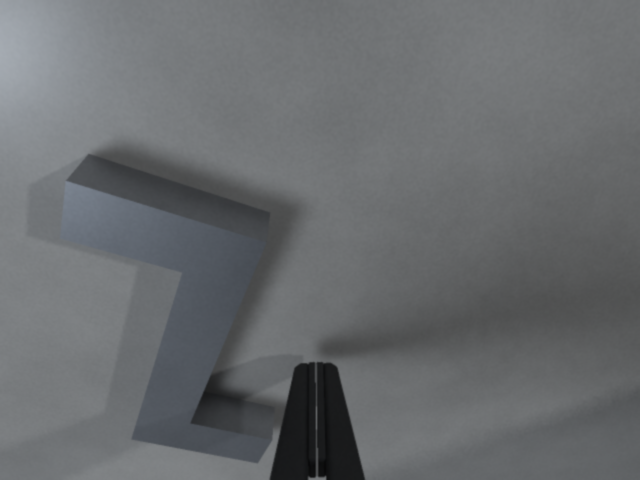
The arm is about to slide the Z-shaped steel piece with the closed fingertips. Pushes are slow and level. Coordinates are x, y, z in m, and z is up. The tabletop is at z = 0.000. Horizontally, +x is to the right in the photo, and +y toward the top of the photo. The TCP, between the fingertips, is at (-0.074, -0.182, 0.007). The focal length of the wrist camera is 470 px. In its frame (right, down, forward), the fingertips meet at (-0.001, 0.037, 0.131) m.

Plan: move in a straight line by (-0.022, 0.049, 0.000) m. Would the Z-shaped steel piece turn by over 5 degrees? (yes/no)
yes

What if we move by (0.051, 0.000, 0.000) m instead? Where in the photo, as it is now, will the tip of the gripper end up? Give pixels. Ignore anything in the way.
(497, 368)
